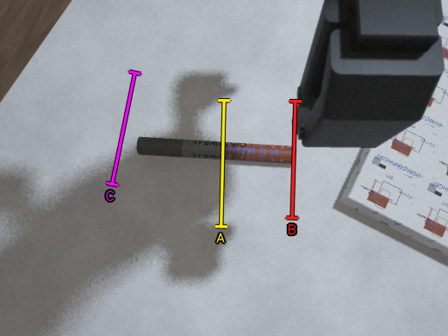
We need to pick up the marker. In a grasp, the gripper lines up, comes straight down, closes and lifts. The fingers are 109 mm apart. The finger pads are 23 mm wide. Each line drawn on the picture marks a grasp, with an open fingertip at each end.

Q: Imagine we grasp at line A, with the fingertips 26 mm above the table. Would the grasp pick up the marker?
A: No.
